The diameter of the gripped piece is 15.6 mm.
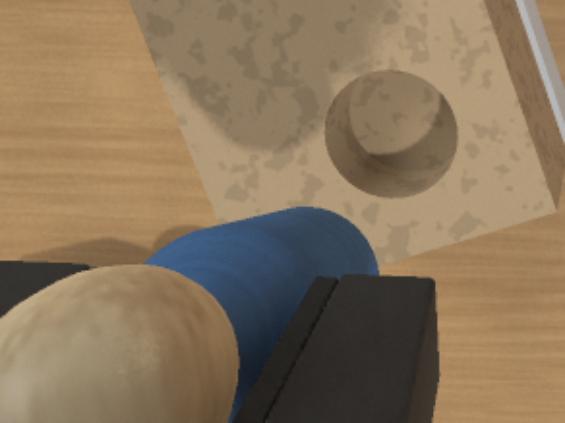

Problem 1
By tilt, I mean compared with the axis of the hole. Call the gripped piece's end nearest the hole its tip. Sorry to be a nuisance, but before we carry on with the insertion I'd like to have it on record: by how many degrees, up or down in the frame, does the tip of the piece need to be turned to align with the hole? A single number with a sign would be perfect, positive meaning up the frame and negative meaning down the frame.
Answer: +20°
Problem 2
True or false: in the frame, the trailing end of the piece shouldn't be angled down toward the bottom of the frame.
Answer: False
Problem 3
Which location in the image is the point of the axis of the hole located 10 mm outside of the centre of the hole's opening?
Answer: [366, 164]
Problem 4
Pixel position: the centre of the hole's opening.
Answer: [391, 134]
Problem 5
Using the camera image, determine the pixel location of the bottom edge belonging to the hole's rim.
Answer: [393, 198]
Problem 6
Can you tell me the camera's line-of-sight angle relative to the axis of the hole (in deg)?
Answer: 26°
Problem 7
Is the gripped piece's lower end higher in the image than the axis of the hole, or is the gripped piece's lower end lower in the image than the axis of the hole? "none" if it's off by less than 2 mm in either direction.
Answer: lower
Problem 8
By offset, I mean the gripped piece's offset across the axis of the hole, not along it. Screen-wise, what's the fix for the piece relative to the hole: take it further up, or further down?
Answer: Take it further up on the screen.
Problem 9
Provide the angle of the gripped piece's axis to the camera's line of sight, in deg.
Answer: 22°
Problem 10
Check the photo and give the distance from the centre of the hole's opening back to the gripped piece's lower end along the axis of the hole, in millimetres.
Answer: 29.3 mm
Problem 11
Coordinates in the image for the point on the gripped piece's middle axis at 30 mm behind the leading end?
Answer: [90, 402]
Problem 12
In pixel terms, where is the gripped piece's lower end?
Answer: [299, 291]
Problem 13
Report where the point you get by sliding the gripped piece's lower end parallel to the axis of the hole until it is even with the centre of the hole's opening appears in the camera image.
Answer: [392, 169]
